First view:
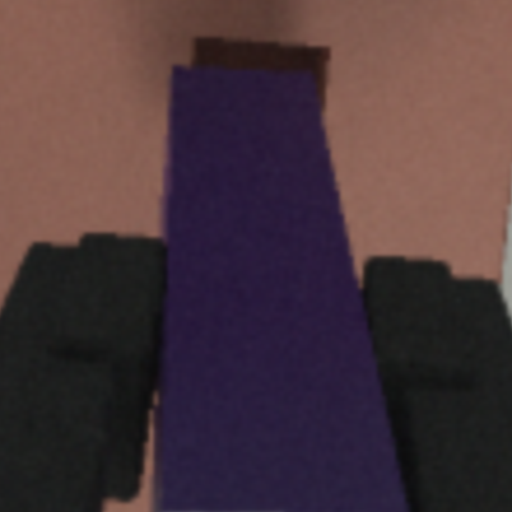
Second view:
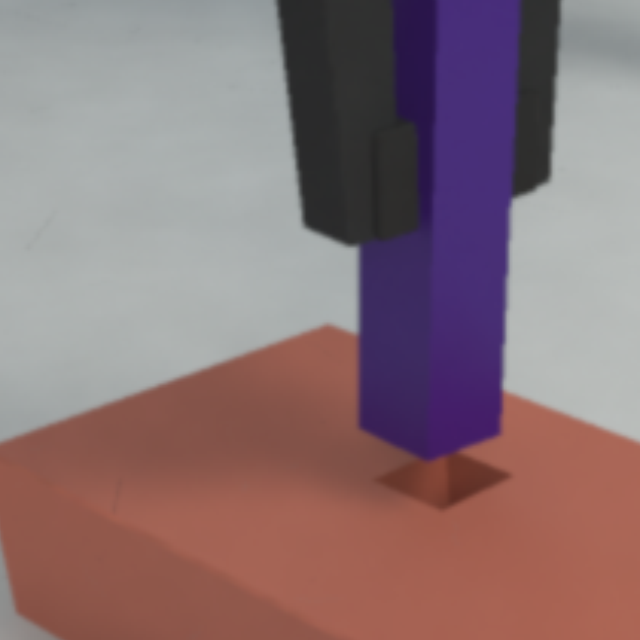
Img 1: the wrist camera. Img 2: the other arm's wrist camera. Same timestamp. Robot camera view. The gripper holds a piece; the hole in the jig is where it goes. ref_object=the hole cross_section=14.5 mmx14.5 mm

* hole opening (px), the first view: [256, 106]
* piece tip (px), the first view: [236, 135]
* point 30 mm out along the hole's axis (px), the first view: [250, 242]
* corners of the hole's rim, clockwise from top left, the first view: [193, 36], [330, 47], [318, 176], [183, 165]
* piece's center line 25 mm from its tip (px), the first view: [247, 271]
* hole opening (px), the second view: [443, 477]
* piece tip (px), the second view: [430, 431]
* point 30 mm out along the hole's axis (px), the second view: [430, 281]
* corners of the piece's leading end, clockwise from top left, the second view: [358, 428], [432, 403], [501, 435], [427, 462]
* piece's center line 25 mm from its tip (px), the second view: [433, 262]
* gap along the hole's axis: 8.0 mm
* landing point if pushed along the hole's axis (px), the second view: [433, 482]
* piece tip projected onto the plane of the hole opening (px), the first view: [239, 104]
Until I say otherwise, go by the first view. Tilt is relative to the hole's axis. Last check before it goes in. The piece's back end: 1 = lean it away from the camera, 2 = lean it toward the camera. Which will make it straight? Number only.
2
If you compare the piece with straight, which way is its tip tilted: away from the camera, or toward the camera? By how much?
Toward the camera, 3 degrees
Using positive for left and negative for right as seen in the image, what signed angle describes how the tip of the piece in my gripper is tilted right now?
4°
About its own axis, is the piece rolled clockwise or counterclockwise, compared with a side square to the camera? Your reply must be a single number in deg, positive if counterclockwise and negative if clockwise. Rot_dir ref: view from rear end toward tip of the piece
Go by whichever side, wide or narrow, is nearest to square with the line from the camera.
-9
